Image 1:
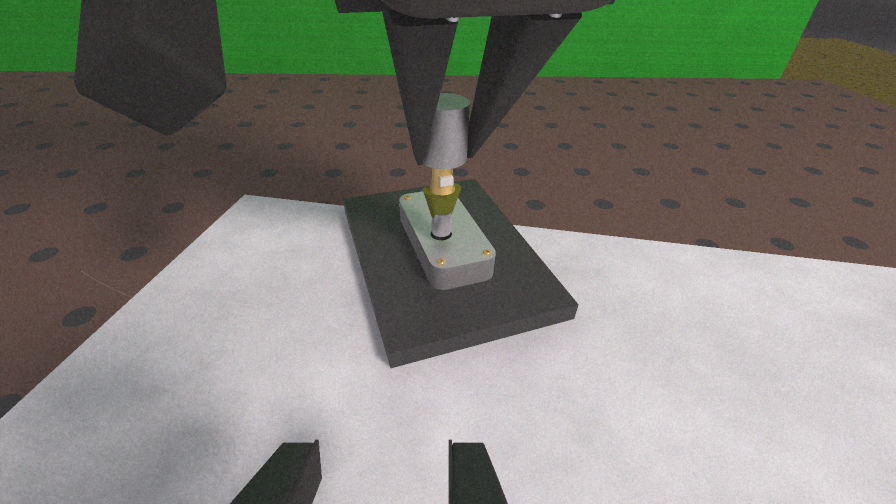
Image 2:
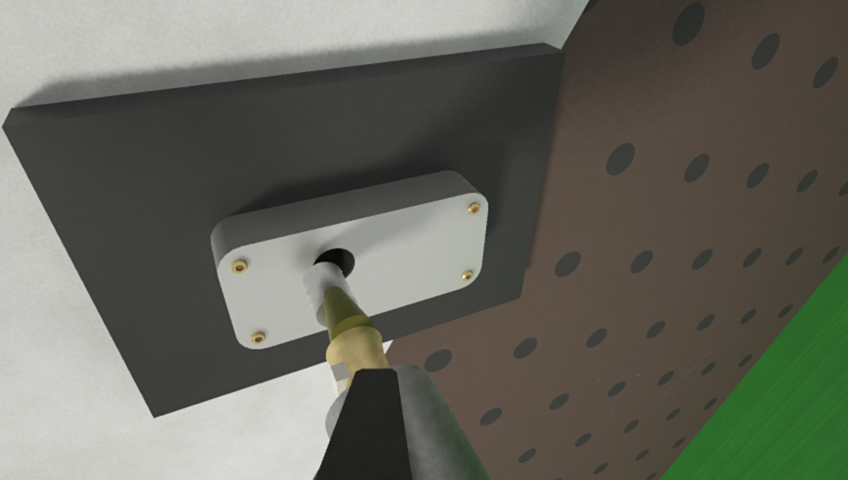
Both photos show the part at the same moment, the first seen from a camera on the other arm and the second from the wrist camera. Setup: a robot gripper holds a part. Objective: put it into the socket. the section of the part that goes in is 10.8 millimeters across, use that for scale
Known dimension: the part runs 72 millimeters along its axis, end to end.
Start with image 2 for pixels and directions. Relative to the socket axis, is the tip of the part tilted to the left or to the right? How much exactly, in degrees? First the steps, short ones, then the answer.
Tip at [321, 277]
50 mm back along its center line: [391, 428]
If it were straight, that would be at [391, 428]
The difference has a component of 0.1 px to the left
At about 5.17 px/mm, that's 0.1 / 5.17 = 0.0 mm
Its back end leans asin(0.0 / 50) = 0° that way
=> 0°
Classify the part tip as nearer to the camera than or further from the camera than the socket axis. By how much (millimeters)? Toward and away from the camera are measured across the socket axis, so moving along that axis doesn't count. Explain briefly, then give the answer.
Image 2: tip at [321, 277], socket at [333, 266]
Image 1: tip at [441, 231], socket at [441, 233]
Let g be the gap along the axis, d the offset away from image 2's camera, and s the offset to the right in image 2
s ≈ -4.3 mm
In image 2 it looks 1.2 mm out along the axis: 0.65 g + 0.76 d + 0.02 s = 1.2
In image 1 it looks 0.0 mm across the axis (right is positive): 0.83 d - 0.55 s = 0.0
Solving: g = 5.3 mm, d = -2.8 mm
=> Nearer, 2.8 mm
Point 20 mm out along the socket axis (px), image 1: [441, 204]
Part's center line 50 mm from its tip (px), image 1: [442, 147]
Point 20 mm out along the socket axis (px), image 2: [357, 312]
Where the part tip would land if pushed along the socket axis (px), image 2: [316, 266]
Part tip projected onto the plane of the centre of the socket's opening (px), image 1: [441, 239]
